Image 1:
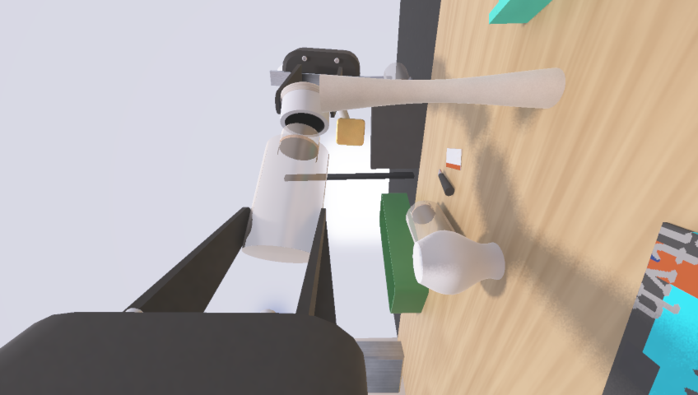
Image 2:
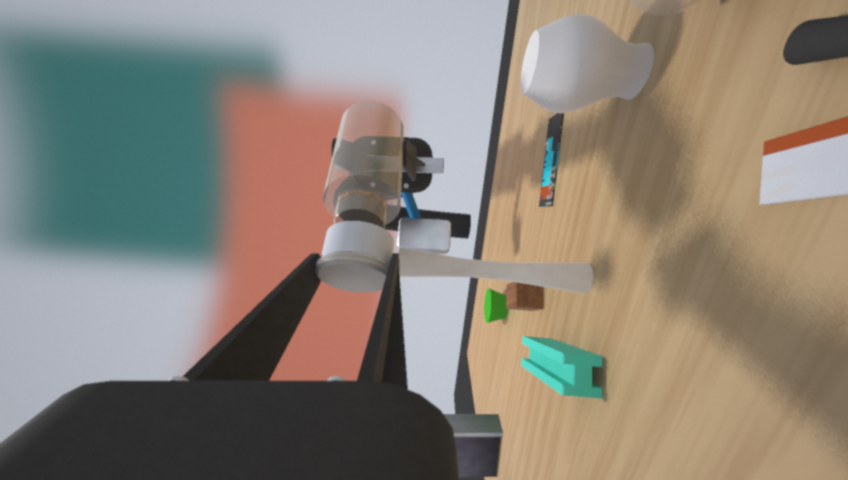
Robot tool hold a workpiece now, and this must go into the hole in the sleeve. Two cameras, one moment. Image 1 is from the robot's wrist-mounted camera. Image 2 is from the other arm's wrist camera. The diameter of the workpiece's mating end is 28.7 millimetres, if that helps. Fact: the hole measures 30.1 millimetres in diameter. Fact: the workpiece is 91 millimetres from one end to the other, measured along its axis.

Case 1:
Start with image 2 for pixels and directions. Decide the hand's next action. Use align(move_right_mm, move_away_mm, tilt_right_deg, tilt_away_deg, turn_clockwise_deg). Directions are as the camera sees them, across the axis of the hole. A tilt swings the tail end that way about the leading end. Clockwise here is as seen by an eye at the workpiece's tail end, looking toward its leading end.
align(2.1, -0.5, 2, -8, 0)
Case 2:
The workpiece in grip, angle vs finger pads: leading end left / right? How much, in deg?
right, 3.5°
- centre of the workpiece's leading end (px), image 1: (301, 135)
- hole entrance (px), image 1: (304, 124)
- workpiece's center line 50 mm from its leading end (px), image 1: (290, 195)
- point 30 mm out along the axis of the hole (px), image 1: (302, 160)
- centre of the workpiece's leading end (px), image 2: (359, 225)
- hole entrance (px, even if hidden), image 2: (360, 239)
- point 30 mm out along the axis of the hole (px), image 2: (368, 196)
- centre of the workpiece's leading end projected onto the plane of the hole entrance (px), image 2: (357, 239)
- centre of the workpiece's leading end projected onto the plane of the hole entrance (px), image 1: (302, 124)
